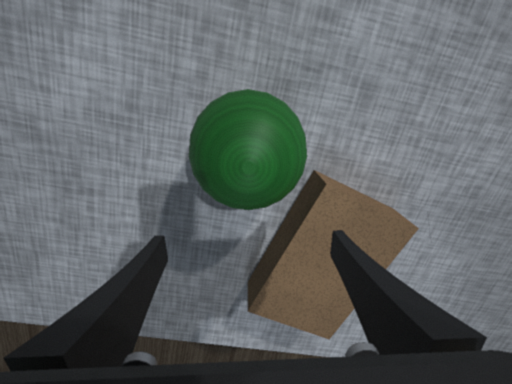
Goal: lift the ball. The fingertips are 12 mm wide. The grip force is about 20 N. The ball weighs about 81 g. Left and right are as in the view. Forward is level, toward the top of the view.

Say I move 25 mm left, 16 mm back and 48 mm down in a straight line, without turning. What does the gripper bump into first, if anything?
Nothing
